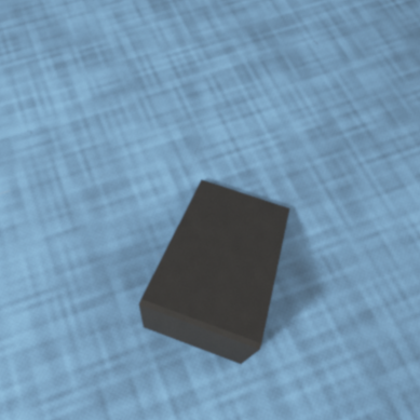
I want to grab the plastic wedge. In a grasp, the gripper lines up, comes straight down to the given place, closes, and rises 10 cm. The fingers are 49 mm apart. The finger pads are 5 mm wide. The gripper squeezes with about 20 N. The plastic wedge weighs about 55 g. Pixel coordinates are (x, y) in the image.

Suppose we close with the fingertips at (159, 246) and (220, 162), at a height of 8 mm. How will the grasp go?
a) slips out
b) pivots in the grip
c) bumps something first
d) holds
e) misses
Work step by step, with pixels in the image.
Way in: clear.
The fingers overlap it by 7 mm from their tips.
They meet a corner or a slope.
That's too steep for friction to hold.
Answer: a
